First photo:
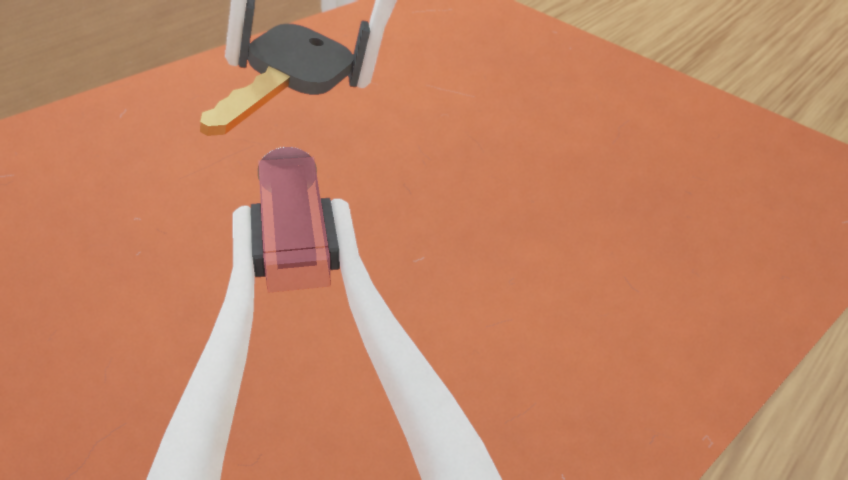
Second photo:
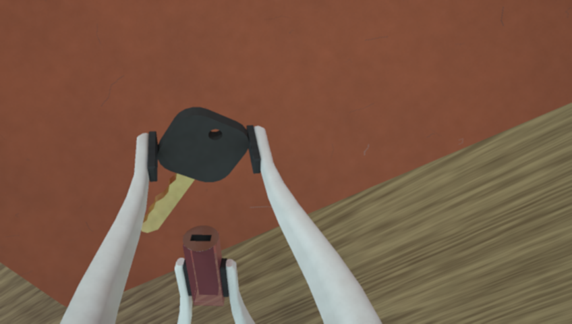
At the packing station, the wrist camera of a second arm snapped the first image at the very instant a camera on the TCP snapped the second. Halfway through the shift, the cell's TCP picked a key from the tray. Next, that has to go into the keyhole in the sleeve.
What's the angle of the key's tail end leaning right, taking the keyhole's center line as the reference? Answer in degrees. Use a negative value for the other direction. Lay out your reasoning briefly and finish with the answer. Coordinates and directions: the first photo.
Leading end at (204, 128)
50 mm back along its center line: (318, 45)
If it were straight, that would be at (208, 33)
The difference has a component of 108.7 px right
At about 3.82 px/mm, that's 108.7 / 3.82 = 28.5 mm
Its tail end leans asin(28.5 / 50) = 35° that way, so its leading end points left
So: 35
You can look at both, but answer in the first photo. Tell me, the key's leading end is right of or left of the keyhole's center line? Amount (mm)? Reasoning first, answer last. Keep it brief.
Leading end at (204, 128), keyhole at (287, 172)
Gap along the axis ≈ 10.0 mm
Pushed straight in, it lands at (202, 153)
Its miss has a component of 84.0 px left
Scale that way ≈ 4.85 px/mm
Offset = 84.0 / 4.85 = 17.3 mm
So: Left, 17.3 mm
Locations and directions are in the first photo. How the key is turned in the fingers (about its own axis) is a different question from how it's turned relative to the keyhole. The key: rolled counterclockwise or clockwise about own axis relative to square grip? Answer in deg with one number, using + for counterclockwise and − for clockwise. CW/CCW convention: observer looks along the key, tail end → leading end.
-1
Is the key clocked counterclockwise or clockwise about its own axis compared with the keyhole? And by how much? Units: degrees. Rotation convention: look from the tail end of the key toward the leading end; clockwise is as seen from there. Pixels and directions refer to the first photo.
Counterclockwise, 13 degrees
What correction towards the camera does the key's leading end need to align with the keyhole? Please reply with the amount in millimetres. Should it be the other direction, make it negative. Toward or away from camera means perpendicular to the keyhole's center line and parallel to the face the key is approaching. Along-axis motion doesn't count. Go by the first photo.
-4.8
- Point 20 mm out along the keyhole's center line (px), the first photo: (282, 125)
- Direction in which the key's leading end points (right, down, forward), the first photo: [-0.39, 0.55, -0.73]
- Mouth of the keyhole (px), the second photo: (200, 238)
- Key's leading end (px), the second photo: (144, 228)
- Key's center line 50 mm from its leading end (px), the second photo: (218, 126)
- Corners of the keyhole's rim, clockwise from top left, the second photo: (191, 234), (211, 235), (210, 241), (189, 241)
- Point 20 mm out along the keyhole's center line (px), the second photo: (194, 195)
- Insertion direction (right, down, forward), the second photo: [0.01, 0.80, 0.60]
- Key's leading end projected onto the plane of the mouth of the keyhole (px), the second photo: (149, 249)
